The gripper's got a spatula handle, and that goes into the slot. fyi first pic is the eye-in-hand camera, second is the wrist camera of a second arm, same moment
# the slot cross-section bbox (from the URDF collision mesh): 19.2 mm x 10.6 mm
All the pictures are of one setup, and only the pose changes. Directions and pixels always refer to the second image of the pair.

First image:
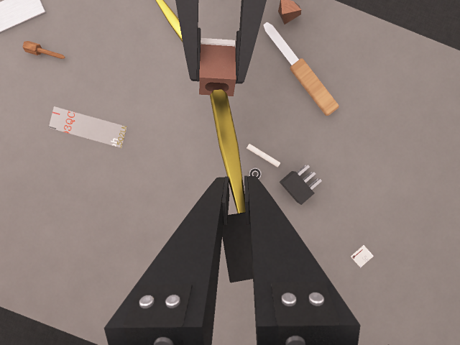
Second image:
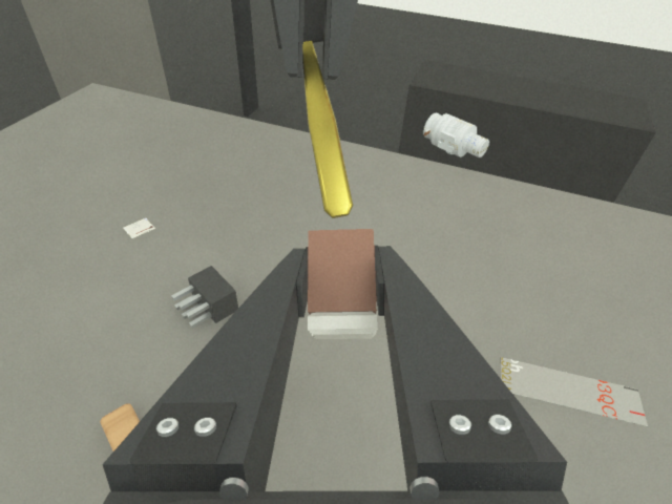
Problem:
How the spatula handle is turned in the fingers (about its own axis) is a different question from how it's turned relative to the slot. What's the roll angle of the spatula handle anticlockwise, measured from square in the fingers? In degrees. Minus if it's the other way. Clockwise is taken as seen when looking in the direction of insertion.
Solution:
-9
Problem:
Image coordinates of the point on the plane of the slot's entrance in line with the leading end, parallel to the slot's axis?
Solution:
(340, 233)
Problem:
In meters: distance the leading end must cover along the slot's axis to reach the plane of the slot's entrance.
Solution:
0.0084 m

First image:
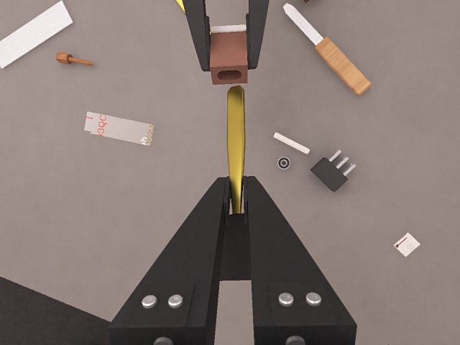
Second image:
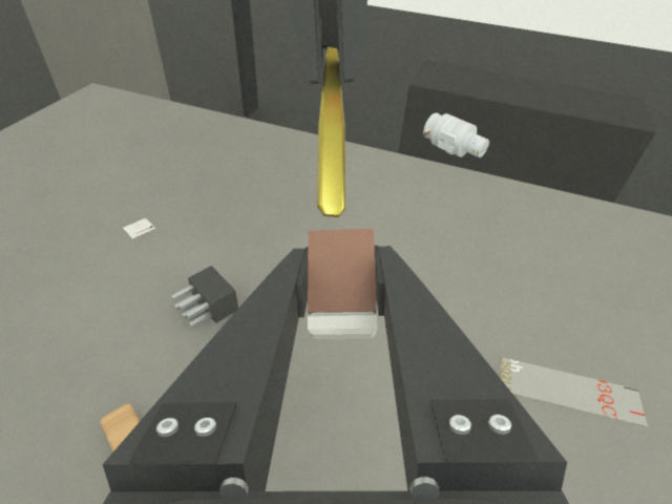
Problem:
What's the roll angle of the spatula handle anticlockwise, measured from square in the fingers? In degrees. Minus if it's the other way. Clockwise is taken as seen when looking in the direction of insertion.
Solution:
+17
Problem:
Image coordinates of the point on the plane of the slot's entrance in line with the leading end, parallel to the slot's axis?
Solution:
(331, 238)
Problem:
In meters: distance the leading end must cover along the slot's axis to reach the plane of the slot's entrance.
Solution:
0.0113 m

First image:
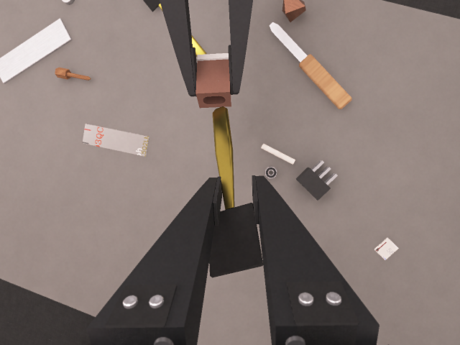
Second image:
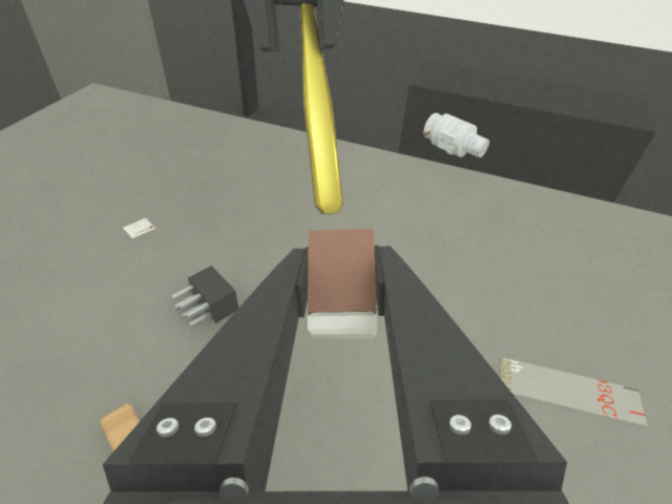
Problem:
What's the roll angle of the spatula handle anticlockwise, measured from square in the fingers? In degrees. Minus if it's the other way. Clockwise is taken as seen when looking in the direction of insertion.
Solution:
+17
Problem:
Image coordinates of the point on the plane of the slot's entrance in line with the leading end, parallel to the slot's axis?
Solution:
(330, 235)
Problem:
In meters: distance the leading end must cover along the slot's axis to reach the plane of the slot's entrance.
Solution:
0.0110 m

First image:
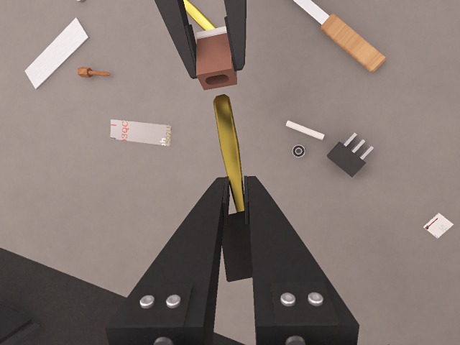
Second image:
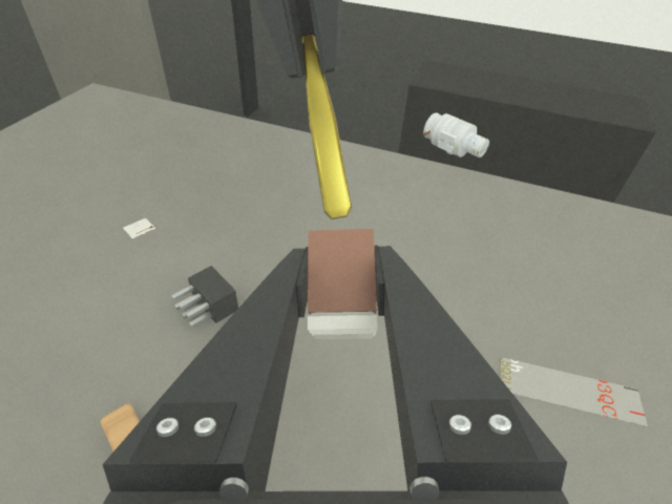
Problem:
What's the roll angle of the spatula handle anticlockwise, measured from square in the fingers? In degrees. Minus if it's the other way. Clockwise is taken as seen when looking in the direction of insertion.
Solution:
+9
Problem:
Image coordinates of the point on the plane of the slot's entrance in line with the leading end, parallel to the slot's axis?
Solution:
(339, 241)
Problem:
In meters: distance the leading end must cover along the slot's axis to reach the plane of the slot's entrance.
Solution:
0.0120 m
